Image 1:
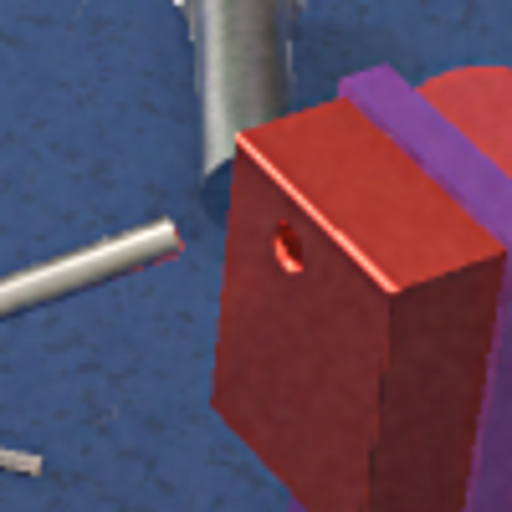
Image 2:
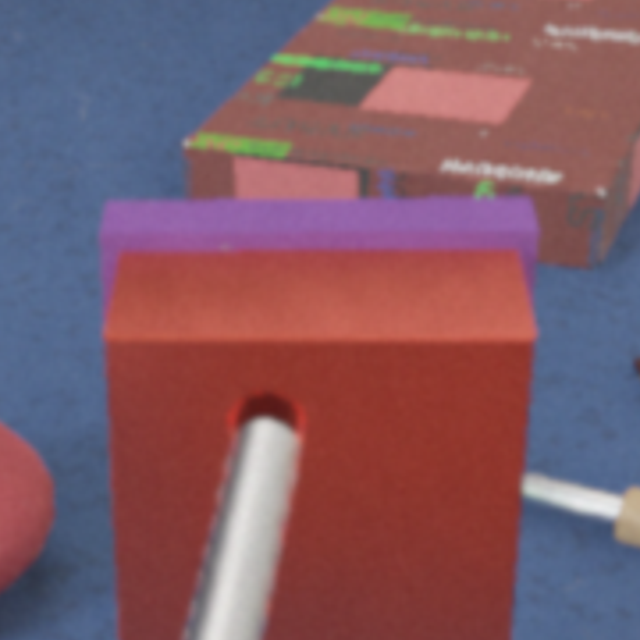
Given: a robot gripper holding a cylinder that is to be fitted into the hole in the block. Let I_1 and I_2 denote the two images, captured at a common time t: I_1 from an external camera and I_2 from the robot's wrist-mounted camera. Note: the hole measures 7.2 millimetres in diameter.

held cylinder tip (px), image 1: (174, 235)
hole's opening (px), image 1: (288, 246)
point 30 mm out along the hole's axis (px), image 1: (135, 300)
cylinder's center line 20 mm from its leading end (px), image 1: (61, 277)
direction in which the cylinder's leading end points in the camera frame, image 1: [0.91, -0.37, 0.21]
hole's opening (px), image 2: (267, 424)
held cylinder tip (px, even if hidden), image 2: (267, 443)
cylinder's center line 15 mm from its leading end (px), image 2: (244, 544)
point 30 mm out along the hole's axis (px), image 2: (262, 575)
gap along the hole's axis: 23.6 mm
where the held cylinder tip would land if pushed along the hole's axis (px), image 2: (270, 334)
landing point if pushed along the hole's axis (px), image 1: (295, 193)
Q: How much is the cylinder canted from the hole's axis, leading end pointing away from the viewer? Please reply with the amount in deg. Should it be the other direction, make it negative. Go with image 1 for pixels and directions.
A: -12
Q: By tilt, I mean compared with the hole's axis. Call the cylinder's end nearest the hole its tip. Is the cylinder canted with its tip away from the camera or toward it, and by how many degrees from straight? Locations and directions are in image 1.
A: Tip toward the camera, 12°
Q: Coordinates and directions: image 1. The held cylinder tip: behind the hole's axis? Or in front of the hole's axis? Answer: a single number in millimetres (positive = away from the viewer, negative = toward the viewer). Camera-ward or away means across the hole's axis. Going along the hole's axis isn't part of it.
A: -8.2
